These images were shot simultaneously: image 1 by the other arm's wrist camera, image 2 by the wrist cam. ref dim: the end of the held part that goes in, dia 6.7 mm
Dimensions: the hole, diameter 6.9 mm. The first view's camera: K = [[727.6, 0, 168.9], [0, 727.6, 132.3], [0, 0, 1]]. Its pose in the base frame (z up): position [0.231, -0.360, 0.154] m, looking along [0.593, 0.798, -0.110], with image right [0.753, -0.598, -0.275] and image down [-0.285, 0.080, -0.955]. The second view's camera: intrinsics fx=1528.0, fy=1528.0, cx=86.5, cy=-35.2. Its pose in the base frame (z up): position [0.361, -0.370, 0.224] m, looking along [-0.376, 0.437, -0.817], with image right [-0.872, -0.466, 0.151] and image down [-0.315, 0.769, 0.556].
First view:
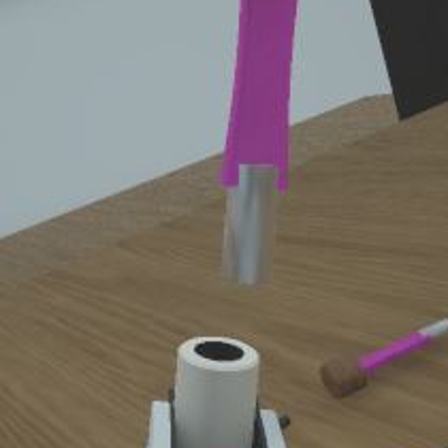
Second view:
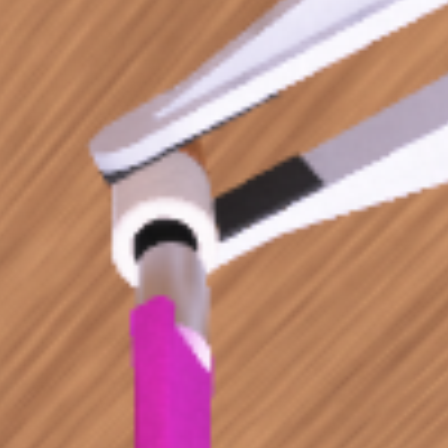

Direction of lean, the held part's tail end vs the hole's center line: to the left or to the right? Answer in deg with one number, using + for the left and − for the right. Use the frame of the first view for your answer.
0
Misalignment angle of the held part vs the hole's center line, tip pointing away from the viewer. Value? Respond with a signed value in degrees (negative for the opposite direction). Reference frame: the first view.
-2
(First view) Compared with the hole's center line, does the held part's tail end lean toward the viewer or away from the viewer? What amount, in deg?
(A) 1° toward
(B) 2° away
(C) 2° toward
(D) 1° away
B
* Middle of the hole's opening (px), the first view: (219, 351)
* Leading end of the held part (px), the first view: (245, 278)
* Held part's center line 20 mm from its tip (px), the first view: (258, 127)
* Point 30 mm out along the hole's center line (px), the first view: (237, 130)
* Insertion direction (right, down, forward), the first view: [-0.07, 0.99, 0.10]
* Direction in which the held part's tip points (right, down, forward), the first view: [-0.08, 1.00, 0.06]
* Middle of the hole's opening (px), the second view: (165, 248)
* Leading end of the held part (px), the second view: (171, 272)
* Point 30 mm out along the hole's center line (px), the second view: (179, 412)
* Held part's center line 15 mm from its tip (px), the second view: (171, 357)
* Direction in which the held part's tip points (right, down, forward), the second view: [0.05, -0.29, 0.95]
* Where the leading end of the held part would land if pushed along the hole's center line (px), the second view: (166, 222)
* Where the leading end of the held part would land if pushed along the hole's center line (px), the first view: (239, 356)
